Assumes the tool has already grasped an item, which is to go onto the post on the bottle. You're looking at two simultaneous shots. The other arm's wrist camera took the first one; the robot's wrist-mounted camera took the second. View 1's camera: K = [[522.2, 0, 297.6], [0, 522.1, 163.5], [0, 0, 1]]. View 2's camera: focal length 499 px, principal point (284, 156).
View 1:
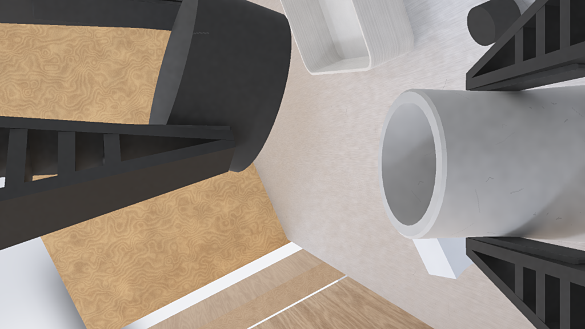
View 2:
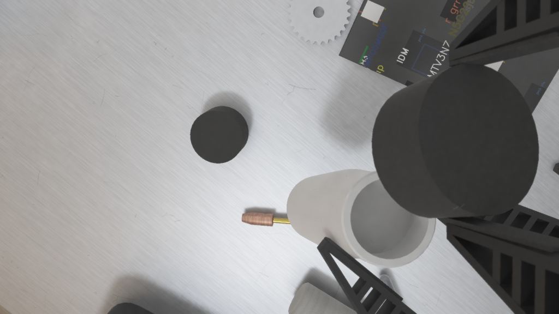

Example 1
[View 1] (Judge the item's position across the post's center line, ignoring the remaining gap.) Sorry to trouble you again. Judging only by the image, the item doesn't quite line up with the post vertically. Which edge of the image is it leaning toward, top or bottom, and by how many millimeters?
Top, 15.0 mm
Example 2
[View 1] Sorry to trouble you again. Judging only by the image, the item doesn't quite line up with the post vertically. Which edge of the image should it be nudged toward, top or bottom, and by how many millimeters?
Bottom, 15.0 mm
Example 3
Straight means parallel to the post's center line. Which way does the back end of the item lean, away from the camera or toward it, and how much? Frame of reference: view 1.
Toward the camera, 9 degrees.
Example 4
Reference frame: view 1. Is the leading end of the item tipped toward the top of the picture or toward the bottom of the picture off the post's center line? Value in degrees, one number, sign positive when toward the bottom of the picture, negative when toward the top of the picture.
14
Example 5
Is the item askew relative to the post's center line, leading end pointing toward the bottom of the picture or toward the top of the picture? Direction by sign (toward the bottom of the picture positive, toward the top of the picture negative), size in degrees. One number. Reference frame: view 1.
14
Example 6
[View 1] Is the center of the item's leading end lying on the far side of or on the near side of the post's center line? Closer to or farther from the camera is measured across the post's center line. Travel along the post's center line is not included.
far side
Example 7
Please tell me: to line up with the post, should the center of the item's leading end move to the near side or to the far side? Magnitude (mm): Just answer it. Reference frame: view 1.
near side, 13.0 mm
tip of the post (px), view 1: (405, 163)
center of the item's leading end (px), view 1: (256, 93)
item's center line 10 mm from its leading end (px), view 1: (214, 80)
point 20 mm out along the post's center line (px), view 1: (317, 163)
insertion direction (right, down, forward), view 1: [0.97, 0.00, 0.24]
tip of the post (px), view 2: (389, 218)
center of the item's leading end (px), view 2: (428, 150)
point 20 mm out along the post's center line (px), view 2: (412, 221)
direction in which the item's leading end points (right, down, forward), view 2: [-0.38, 0.14, 0.91]
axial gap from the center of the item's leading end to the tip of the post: 31.0 mm
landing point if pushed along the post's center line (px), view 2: (391, 158)
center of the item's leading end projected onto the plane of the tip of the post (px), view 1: (384, 97)
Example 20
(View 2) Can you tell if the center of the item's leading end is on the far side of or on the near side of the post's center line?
far side
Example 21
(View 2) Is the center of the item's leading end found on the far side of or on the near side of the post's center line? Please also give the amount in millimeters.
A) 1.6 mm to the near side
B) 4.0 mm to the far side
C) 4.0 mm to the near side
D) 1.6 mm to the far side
D
